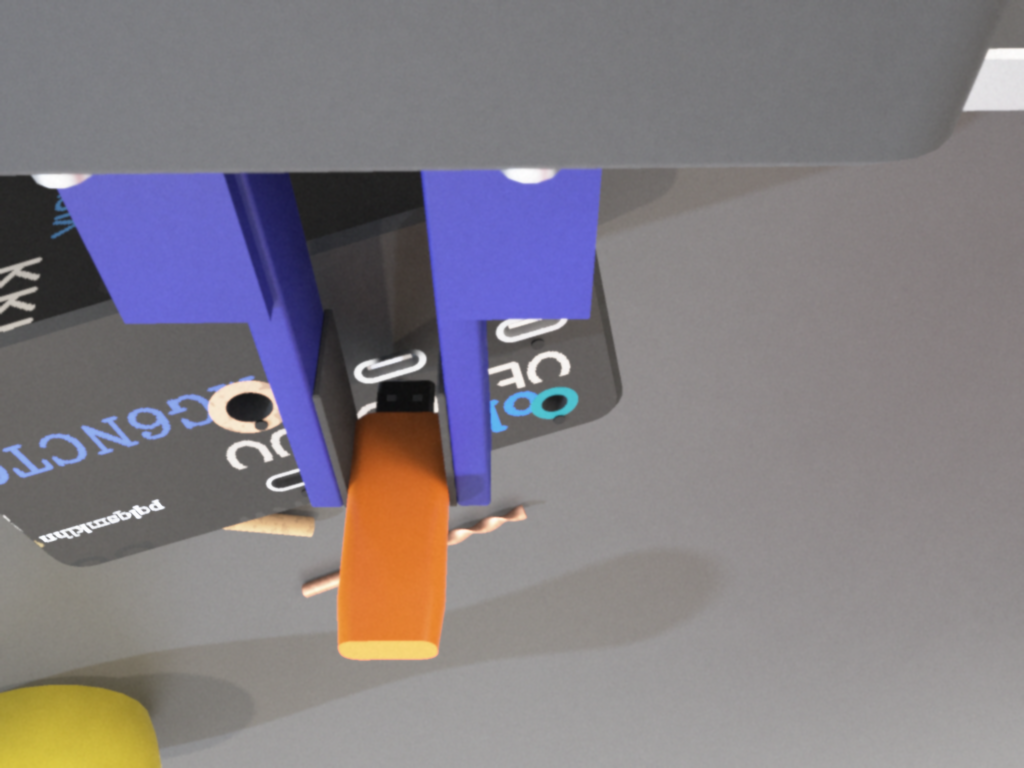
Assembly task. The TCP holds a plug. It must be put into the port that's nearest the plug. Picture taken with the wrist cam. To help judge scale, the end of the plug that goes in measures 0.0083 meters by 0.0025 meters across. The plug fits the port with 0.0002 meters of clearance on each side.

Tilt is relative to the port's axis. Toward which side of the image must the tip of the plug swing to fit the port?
Left

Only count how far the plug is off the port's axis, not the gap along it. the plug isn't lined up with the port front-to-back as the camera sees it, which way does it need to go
forward, toward the camera

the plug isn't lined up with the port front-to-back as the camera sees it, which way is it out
back, away from the camera

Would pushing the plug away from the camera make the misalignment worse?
Yes

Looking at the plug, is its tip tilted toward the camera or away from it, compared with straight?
toward

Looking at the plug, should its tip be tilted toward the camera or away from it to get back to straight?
away

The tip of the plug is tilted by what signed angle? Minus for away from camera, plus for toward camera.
+4°

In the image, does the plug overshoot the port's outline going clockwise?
Yes.

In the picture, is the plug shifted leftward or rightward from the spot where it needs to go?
It's shifted rightward.

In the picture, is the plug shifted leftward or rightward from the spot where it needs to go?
It's shifted rightward.
